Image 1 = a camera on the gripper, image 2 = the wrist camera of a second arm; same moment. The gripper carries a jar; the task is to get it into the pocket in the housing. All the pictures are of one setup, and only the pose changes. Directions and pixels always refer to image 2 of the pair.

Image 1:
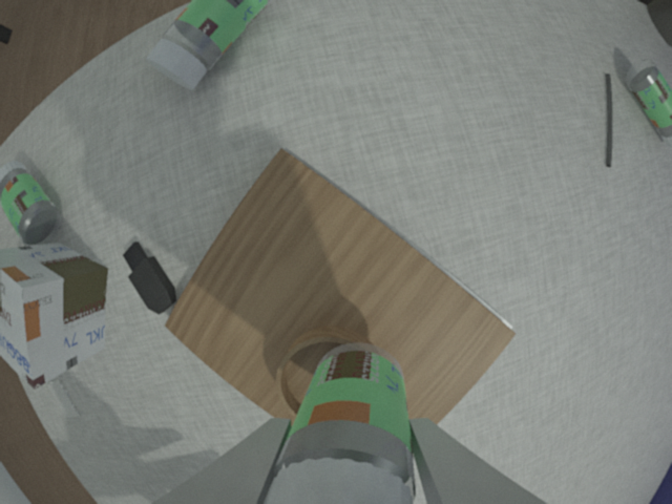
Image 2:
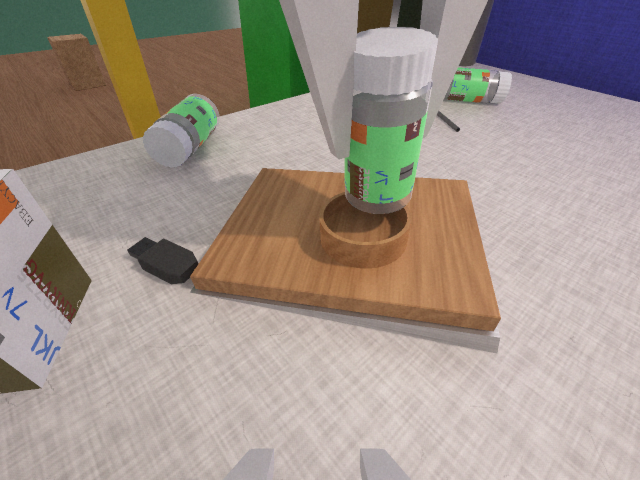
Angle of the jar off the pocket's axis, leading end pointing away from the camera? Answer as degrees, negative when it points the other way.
6
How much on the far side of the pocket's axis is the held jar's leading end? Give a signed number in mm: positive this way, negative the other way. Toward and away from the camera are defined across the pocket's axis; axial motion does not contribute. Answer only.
12.1
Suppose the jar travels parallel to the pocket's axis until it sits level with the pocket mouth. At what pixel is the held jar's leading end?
[377, 201]
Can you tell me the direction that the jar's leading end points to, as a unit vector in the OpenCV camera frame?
[0.08, 0.66, 0.74]

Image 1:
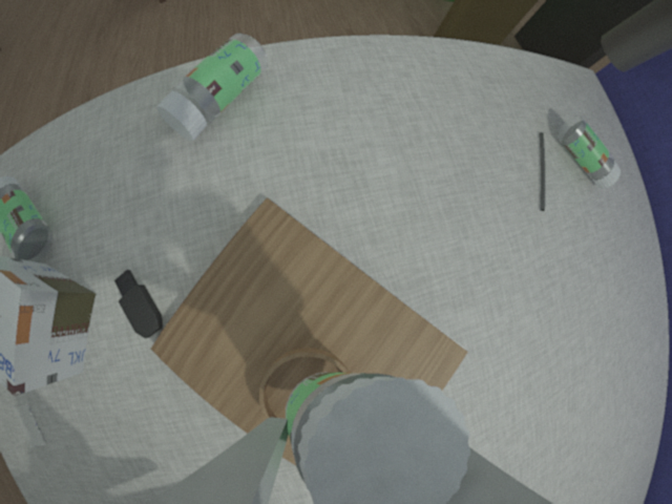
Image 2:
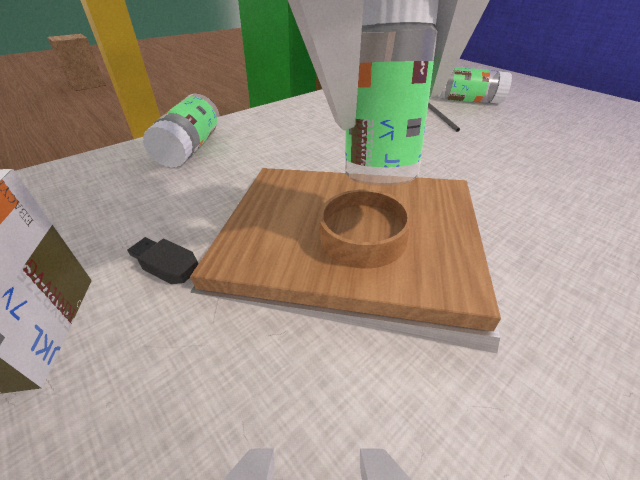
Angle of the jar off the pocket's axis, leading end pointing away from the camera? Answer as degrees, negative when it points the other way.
-14
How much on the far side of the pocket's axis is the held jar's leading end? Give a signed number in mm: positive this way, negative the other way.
4.9
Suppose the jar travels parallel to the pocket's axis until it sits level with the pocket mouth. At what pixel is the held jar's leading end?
[377, 209]
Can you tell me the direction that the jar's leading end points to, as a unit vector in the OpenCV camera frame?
[0.03, 0.88, 0.48]

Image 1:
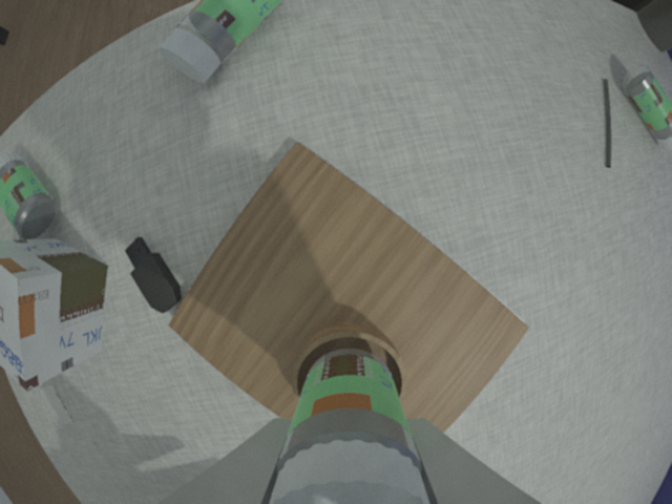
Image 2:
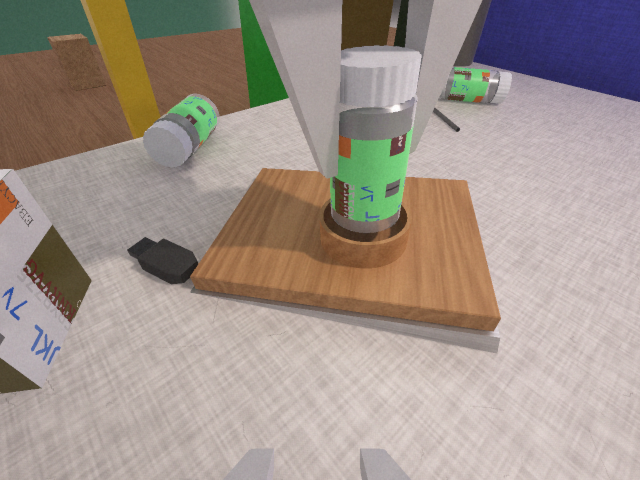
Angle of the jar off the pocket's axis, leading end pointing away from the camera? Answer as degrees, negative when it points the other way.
0
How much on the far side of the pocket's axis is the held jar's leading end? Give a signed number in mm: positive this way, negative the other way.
0.0
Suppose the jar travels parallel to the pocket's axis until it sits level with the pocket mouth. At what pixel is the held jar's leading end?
[364, 214]
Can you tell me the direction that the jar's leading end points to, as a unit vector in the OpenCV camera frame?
[0.05, 0.74, 0.67]

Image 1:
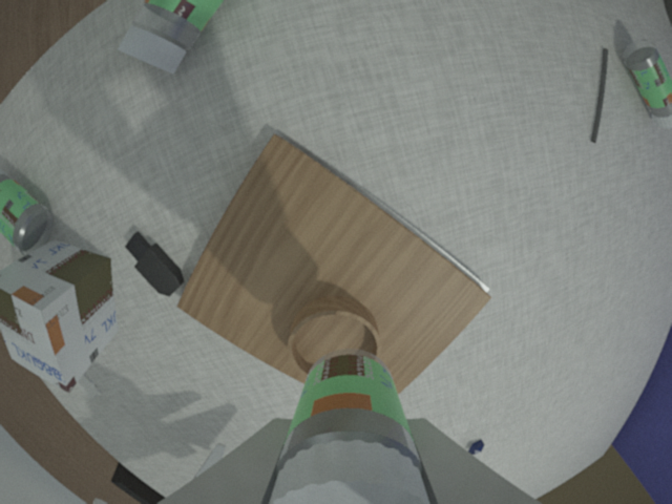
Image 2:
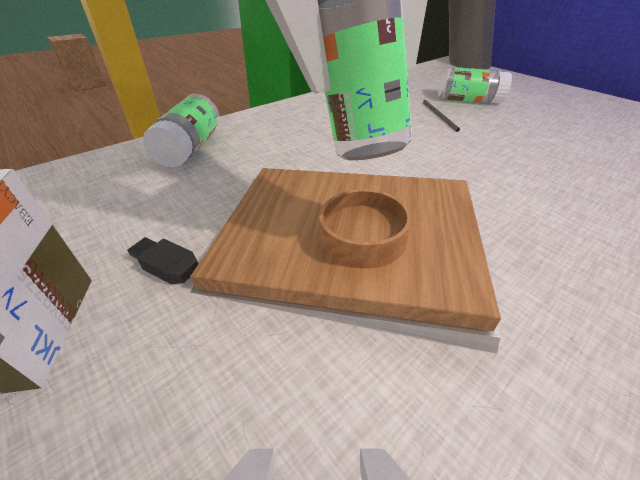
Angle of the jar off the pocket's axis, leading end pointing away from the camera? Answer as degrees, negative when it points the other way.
-14
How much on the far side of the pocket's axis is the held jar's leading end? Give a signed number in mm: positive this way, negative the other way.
7.4
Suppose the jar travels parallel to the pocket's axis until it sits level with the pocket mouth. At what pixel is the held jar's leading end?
[369, 205]
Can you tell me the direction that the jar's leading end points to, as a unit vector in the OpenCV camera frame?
[0.21, 0.87, 0.44]

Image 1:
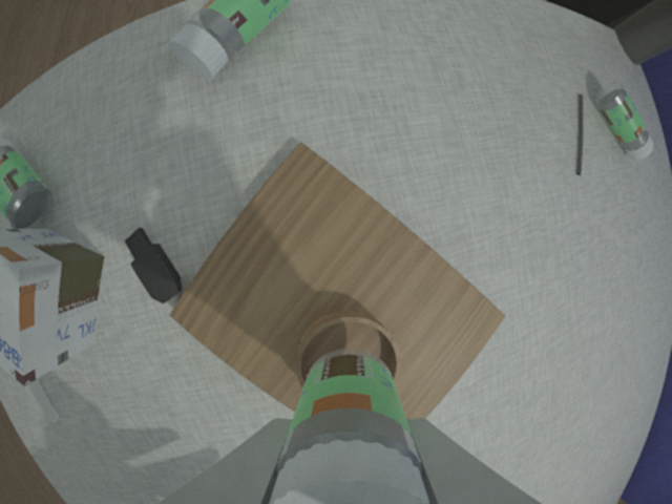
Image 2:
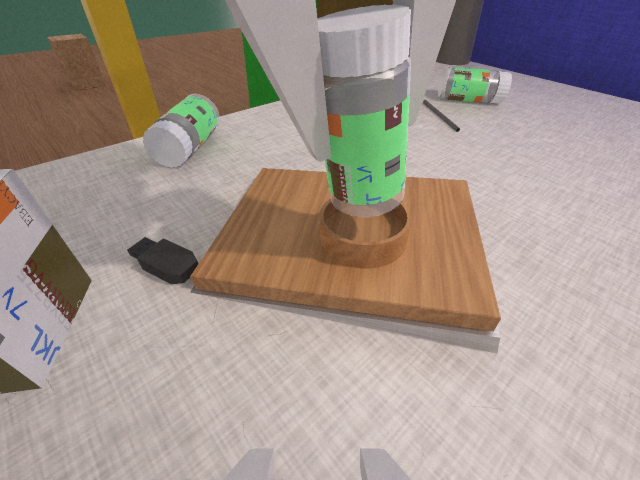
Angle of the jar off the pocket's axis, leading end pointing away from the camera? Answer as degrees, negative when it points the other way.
3
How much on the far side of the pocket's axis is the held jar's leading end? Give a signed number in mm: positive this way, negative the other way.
-3.1
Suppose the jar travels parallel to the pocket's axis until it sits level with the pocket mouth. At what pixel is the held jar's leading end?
[365, 218]
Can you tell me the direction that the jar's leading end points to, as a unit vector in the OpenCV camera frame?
[0.15, 0.70, 0.70]

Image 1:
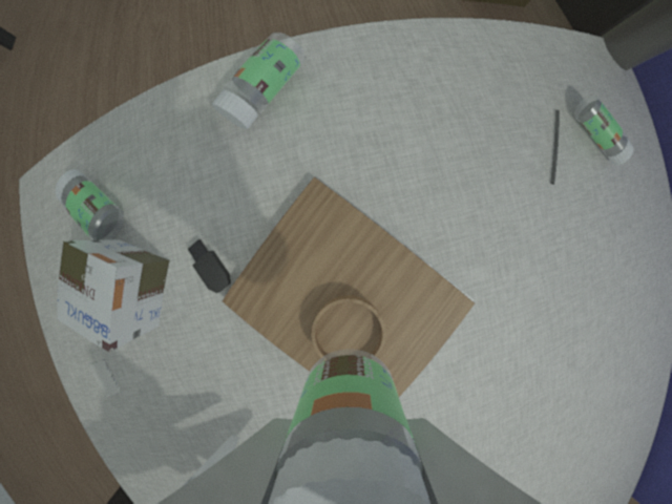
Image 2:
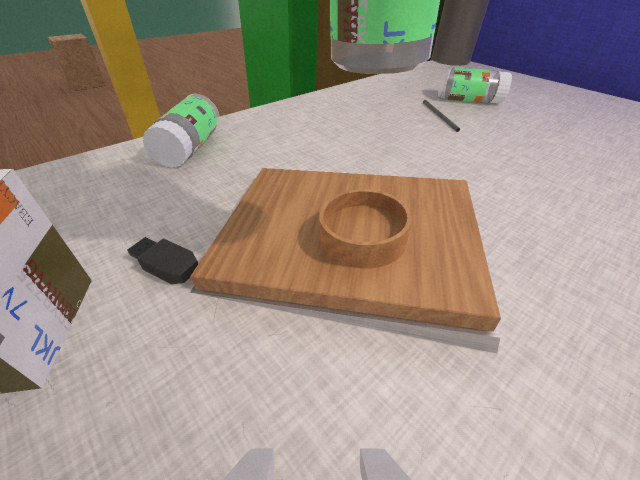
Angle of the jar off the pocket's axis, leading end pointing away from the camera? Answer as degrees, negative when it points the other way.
0
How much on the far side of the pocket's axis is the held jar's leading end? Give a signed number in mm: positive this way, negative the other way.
-1.8
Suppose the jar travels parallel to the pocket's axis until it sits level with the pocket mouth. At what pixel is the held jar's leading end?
[368, 216]
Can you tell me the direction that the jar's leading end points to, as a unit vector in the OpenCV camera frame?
[0.05, 0.74, 0.67]
